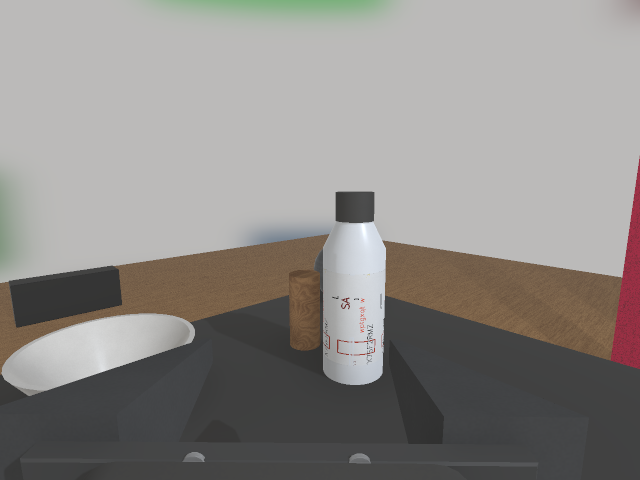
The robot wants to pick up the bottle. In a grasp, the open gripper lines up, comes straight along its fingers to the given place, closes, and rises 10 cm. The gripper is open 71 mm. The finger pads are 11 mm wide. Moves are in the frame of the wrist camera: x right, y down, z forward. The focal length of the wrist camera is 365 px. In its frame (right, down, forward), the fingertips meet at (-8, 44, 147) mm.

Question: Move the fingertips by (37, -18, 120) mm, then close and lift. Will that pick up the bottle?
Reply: Yes.

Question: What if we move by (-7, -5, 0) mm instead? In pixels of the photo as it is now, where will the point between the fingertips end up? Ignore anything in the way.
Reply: (282, 338)
